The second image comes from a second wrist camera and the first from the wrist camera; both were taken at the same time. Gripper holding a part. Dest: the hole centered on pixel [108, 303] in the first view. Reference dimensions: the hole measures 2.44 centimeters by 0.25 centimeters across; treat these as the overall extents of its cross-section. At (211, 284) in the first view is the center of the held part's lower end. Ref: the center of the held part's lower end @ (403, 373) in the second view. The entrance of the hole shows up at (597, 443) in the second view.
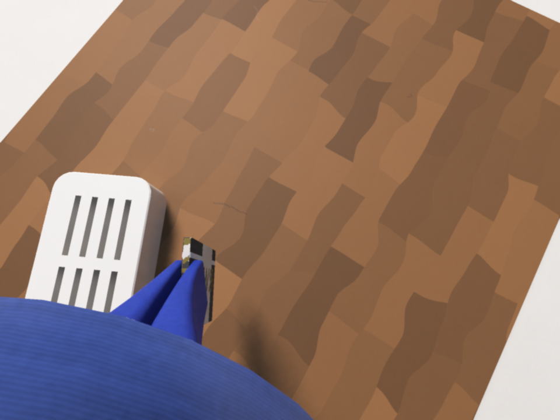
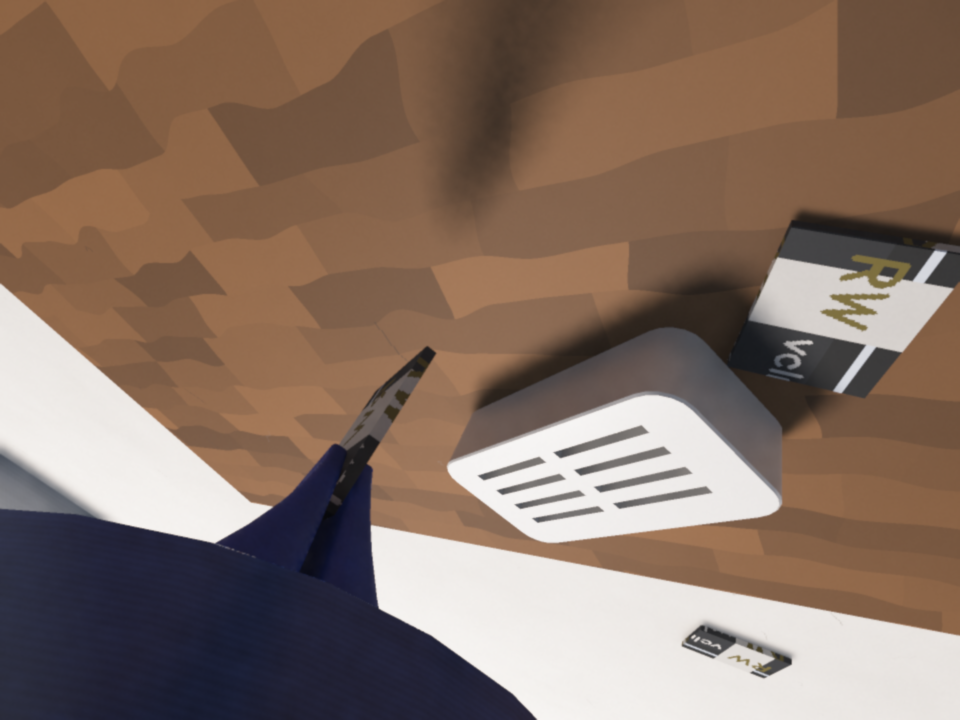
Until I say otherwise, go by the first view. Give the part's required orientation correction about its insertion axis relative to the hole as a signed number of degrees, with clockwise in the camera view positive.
4.8°
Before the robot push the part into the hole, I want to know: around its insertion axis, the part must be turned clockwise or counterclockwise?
Clockwise
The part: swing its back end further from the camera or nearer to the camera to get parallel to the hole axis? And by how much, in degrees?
Further, 1.0 deg
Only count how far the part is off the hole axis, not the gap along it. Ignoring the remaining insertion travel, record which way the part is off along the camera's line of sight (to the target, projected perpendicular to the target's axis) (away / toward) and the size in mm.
Toward, 41.6 mm
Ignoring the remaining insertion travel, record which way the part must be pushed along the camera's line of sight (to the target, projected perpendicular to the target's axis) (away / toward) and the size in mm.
Away, 41.6 mm
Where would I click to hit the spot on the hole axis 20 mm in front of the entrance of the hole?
(73, 309)
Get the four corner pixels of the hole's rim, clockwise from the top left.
(111, 271), (117, 271), (105, 338), (98, 337)
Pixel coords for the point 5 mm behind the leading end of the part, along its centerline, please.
(207, 284)
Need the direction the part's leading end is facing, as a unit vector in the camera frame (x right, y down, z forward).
[-0.01, 0.24, 0.97]
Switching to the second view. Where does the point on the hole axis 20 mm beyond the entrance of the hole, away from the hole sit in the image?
(573, 529)
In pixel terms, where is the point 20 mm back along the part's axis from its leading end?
(346, 459)
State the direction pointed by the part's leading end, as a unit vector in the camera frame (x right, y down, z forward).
[0.38, -0.70, 0.60]
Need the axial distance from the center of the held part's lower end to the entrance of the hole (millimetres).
9.8 mm
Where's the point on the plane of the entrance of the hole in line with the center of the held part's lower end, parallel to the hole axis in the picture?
(425, 338)
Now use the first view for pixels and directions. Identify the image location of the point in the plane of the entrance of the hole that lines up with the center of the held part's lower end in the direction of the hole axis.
(216, 284)
